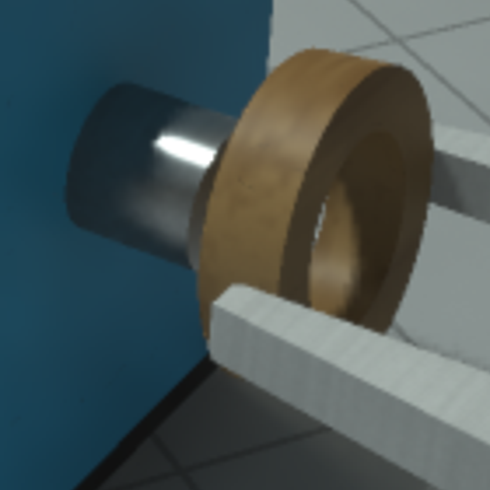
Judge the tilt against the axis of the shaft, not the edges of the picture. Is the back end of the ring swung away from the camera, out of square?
No

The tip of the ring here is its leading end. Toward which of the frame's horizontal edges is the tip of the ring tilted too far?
Toward the bottom edge

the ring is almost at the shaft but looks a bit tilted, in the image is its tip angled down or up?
its tip is angled down.

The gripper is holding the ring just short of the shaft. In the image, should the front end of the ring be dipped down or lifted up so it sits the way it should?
up
